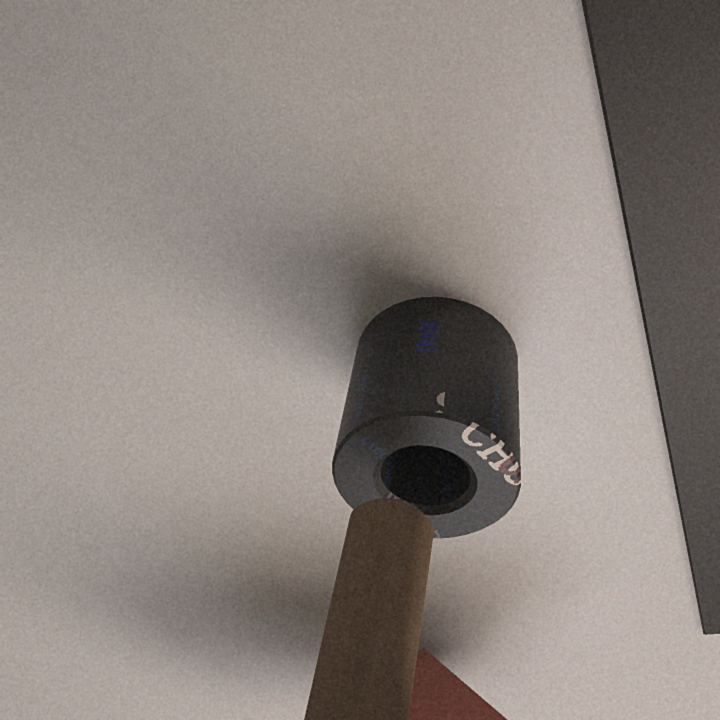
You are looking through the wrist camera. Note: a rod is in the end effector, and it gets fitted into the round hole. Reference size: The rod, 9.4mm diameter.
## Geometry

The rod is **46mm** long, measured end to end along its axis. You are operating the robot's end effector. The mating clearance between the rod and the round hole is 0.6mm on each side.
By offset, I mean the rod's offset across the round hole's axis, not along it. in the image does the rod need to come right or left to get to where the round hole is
right
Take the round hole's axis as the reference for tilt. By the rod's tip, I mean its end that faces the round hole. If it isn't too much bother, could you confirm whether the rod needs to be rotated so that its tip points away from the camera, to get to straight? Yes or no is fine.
Yes
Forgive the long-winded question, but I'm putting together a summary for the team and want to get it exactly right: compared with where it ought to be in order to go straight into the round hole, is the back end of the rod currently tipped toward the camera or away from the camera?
Away
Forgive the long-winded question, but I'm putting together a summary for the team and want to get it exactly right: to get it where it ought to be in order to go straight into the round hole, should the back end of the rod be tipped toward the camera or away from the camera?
Toward
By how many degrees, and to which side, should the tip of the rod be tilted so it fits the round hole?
3° to the left
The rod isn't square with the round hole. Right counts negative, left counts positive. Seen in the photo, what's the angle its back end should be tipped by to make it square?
-3°
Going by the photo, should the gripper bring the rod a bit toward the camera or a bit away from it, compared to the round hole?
A bit away from the camera, 1 mm.
